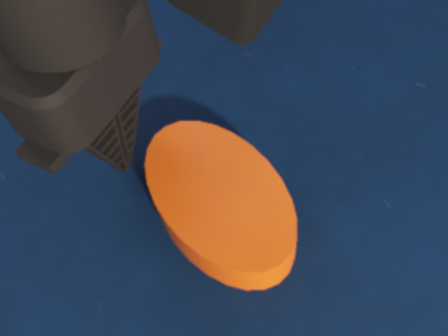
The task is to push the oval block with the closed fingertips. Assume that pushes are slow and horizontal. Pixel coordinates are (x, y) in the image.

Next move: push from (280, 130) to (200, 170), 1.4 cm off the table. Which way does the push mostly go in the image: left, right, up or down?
left

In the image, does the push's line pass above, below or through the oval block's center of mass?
Above it

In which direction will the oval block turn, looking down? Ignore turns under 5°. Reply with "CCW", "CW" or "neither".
CCW
